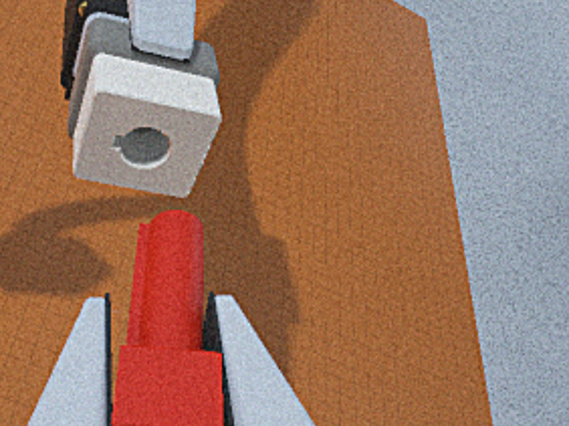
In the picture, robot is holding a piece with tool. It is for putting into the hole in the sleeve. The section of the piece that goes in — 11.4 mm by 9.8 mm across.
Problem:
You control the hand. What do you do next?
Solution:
Swing the piece's back end 7 degrees right and 3 degrees to the far side, pivoting on its tip. Roll it 14 degrees clockwise, as seen from its back end. Move the piece 4 mm left and 4 mm to the far side. Then guide it straight in.
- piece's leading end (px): (176, 231)
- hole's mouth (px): (145, 148)
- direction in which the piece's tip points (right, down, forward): [0.06, -0.71, 0.71]
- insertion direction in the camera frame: [-0.06, -0.74, 0.67]
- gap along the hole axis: 28 mm
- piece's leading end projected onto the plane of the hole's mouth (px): (165, 131)
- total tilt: 7 degrees
